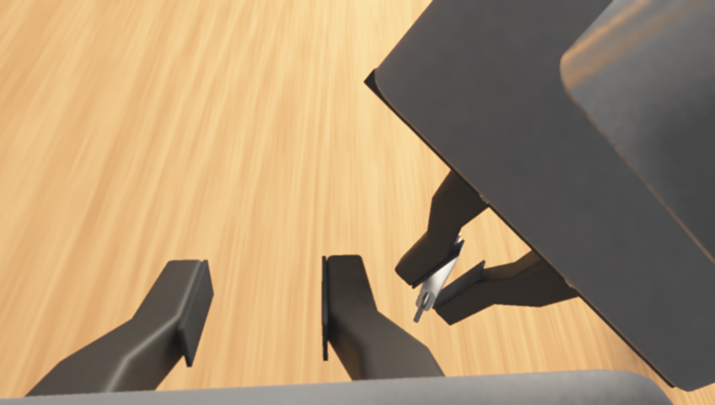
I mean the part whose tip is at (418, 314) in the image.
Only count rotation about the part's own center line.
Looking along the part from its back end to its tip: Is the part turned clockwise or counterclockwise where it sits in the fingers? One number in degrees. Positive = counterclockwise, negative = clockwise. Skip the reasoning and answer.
-24
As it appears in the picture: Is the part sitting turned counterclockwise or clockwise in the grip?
Counterclockwise
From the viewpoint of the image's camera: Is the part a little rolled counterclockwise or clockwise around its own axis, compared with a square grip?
Counterclockwise
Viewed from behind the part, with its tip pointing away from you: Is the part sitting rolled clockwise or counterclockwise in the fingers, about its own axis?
Clockwise
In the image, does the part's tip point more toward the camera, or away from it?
Toward
